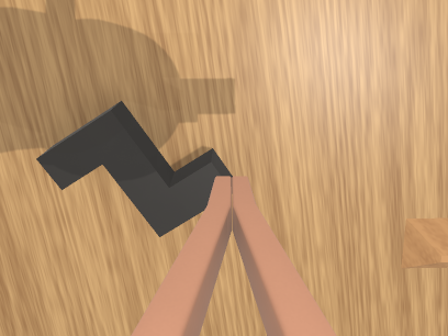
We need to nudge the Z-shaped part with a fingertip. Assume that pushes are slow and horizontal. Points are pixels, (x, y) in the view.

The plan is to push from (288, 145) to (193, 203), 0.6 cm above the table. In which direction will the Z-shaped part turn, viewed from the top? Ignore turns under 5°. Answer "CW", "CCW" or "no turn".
CW
